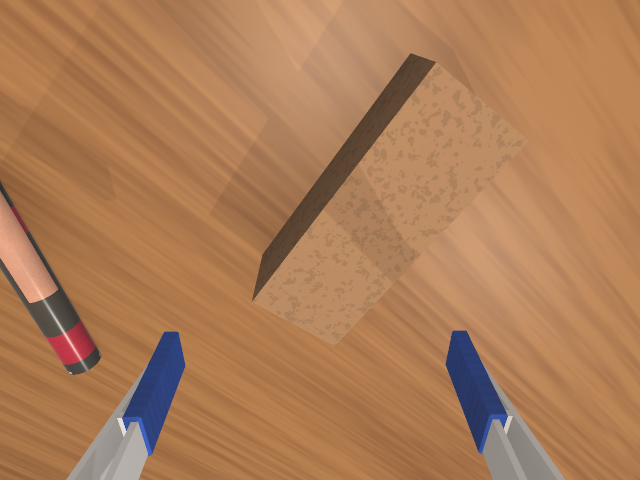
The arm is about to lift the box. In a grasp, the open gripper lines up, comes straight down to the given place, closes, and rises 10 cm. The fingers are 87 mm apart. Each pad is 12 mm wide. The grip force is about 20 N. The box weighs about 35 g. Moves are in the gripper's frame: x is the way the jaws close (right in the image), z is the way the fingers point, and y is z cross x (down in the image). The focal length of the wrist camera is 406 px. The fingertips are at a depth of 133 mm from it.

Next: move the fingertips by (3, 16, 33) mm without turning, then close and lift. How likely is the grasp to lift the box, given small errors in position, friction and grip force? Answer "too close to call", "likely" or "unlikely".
unlikely

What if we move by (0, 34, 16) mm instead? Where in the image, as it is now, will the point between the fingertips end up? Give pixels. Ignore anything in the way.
(315, 383)

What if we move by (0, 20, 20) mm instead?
(315, 349)
